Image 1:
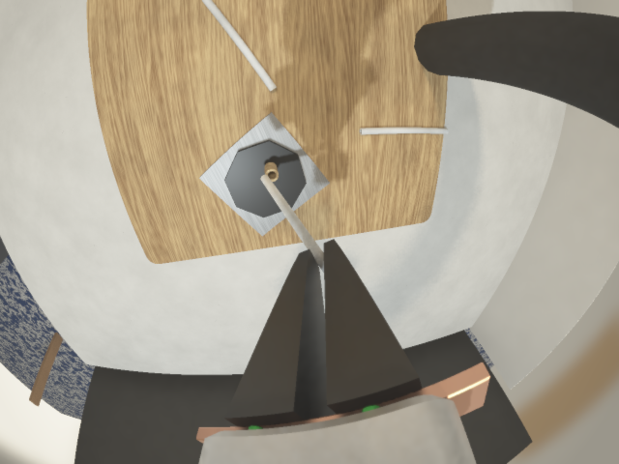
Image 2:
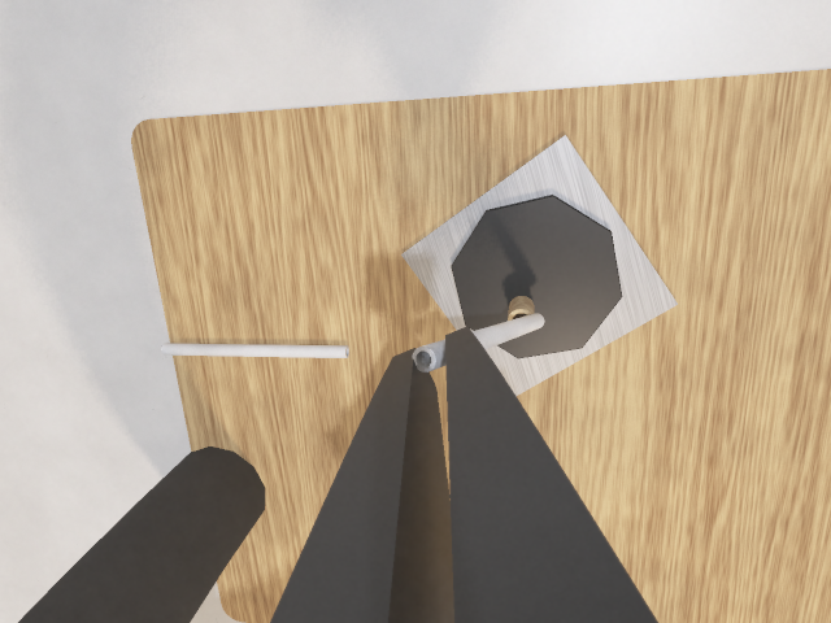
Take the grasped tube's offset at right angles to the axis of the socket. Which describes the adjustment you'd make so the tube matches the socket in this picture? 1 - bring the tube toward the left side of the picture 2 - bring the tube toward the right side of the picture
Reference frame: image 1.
2
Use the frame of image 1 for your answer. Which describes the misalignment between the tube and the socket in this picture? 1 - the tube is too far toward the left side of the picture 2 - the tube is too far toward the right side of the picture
1
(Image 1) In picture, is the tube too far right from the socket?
No
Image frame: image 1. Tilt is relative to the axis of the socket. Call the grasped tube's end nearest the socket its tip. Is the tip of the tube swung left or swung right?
It's swung left.
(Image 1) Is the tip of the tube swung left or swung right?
It's swung left.
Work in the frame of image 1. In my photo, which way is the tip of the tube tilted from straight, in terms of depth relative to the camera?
Toward the camera
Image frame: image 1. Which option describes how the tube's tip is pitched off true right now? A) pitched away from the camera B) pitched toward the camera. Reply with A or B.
B
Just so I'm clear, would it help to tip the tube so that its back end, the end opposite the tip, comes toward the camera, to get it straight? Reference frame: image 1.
Yes
